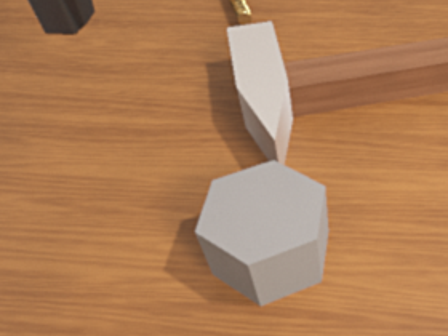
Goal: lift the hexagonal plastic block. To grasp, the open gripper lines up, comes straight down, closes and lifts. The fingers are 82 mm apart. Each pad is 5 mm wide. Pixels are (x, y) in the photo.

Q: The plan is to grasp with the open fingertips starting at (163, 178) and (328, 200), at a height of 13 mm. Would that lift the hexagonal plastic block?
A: No
